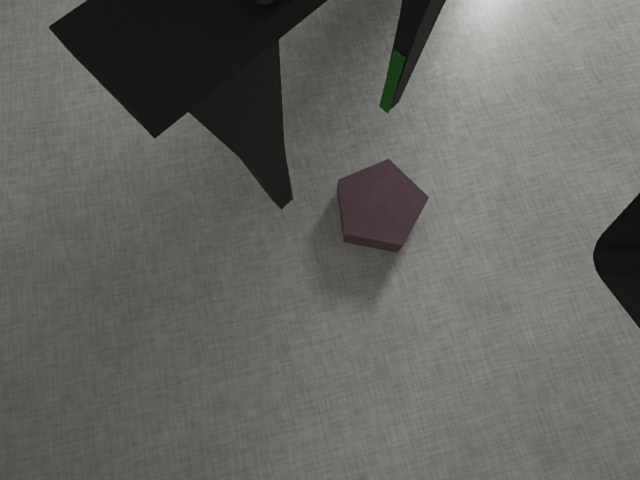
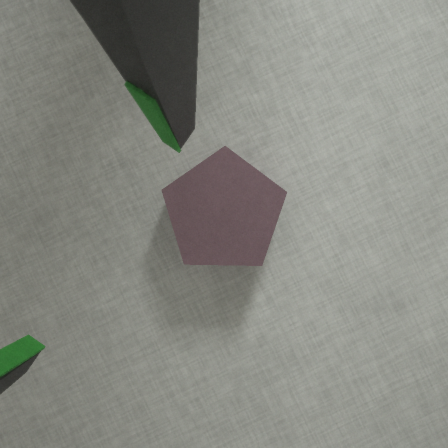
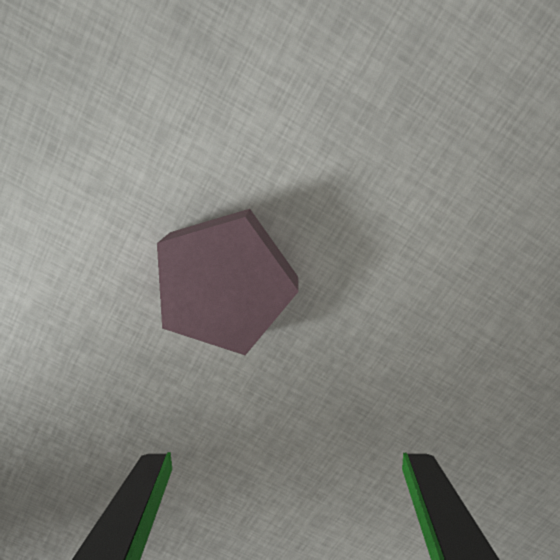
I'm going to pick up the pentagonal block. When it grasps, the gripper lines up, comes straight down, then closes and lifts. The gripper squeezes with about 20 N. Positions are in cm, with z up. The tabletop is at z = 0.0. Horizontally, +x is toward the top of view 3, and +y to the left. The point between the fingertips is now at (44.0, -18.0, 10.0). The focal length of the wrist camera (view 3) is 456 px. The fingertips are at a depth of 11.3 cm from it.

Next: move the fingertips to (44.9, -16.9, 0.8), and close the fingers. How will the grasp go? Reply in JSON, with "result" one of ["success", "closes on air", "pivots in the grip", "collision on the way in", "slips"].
{"result": "collision on the way in"}
